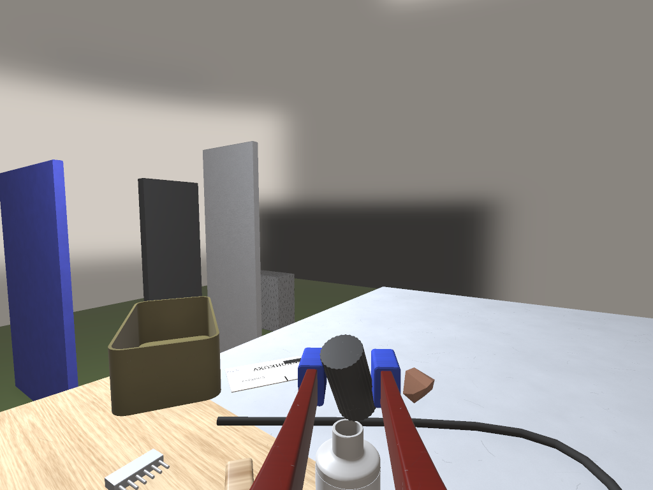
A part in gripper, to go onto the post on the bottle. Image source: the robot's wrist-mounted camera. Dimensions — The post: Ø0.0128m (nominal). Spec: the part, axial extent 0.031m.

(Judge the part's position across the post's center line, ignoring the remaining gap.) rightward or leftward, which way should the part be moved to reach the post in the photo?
leftward
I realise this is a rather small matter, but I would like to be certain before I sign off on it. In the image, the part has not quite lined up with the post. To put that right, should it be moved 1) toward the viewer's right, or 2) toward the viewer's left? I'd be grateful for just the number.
2
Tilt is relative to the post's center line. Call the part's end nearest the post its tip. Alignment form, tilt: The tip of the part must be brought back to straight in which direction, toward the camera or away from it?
The tip must be brought back 25° toward the camera.
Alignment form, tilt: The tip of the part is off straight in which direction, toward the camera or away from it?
The tip is off straight by 25° away from the camera.
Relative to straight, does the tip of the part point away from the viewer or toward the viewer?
away
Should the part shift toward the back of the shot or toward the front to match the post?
Toward the front
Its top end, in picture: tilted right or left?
left
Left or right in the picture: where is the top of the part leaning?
Left
